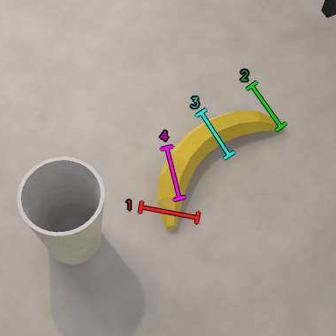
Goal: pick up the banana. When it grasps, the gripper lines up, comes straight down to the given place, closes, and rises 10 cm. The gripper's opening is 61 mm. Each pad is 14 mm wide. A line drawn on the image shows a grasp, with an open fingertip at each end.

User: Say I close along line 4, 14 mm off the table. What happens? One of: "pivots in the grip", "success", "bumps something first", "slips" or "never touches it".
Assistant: bumps something first
